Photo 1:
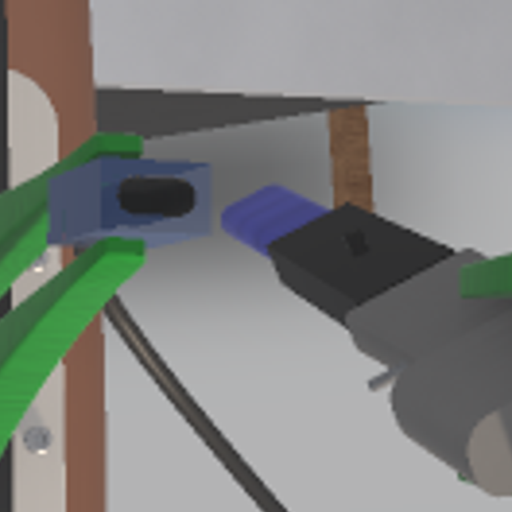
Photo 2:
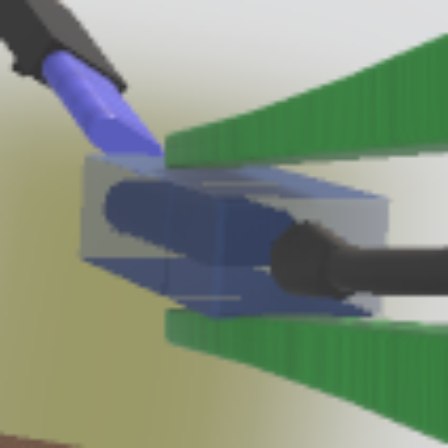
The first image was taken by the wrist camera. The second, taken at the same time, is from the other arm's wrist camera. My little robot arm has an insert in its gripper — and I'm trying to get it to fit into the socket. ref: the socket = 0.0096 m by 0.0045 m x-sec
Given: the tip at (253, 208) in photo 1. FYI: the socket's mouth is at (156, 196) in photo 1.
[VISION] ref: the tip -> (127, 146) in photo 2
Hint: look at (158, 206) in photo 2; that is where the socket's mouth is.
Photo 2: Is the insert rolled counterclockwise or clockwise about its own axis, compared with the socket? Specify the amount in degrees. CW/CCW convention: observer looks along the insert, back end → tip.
counterclockwise, 30 degrees
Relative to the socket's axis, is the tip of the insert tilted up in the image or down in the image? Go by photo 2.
down
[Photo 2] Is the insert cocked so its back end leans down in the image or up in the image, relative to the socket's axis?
up
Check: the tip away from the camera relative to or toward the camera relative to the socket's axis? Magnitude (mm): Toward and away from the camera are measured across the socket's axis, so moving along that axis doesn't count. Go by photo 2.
away, 4.2 mm
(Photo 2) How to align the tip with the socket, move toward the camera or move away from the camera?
toward
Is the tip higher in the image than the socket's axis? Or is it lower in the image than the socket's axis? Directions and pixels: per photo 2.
higher
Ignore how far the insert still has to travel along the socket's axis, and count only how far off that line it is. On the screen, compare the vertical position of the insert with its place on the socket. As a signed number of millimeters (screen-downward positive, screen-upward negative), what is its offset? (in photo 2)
-4.3 mm
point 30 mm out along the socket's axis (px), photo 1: (235, 171)
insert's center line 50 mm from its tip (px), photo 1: (453, 320)
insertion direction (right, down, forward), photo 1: [-0.38, 0.03, 0.92]
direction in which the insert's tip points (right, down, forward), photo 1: [-0.41, -0.25, 0.88]
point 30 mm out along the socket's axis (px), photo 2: (42, 166)
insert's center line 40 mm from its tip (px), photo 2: (25, 10)
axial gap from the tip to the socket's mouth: 20.9 mm
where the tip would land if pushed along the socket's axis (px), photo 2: (216, 172)
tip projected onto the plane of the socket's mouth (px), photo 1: (197, 222)
